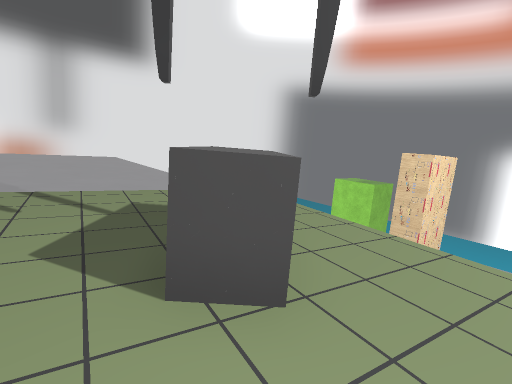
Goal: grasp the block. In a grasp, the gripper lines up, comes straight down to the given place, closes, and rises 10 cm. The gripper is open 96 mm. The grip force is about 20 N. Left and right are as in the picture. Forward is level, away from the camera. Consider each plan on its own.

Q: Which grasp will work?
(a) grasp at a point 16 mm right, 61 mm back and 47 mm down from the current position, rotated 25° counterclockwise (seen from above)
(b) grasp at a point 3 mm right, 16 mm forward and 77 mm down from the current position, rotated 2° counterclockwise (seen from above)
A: (b)

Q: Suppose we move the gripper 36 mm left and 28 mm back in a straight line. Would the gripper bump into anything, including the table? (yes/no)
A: no

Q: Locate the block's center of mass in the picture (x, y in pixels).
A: (236, 200)
